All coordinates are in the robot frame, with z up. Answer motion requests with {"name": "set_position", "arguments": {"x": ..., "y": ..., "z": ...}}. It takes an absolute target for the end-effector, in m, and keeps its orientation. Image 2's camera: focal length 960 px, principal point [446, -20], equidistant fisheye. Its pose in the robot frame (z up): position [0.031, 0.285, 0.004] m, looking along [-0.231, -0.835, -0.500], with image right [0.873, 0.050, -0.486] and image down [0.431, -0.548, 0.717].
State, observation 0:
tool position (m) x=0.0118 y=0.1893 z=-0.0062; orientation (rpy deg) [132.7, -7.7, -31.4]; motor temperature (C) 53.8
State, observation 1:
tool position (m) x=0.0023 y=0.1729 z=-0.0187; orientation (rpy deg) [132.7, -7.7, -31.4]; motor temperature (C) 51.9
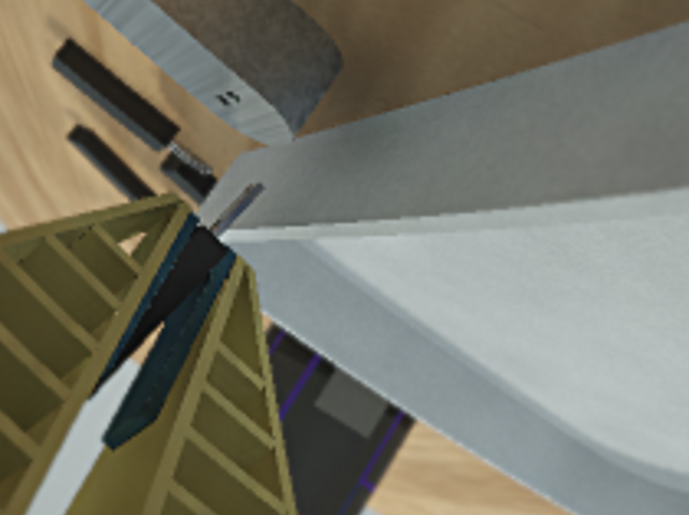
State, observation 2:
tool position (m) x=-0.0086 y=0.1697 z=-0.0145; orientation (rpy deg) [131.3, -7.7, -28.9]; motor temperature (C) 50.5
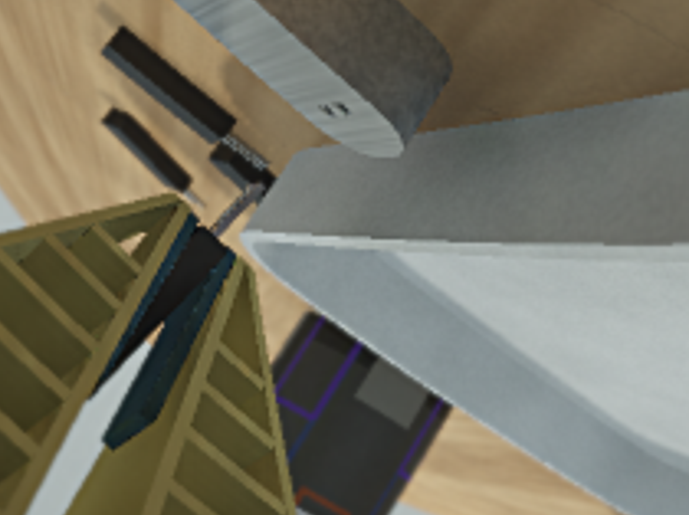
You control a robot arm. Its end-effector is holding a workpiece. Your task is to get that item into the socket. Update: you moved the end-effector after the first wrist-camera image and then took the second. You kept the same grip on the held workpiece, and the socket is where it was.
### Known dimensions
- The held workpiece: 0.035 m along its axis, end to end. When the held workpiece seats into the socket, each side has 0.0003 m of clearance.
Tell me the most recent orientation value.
[131.3, -7.7, -28.9]
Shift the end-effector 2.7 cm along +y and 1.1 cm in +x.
{"name": "set_position", "arguments": {"x": 0.0024, "y": 0.1967, "z": -0.0145}}
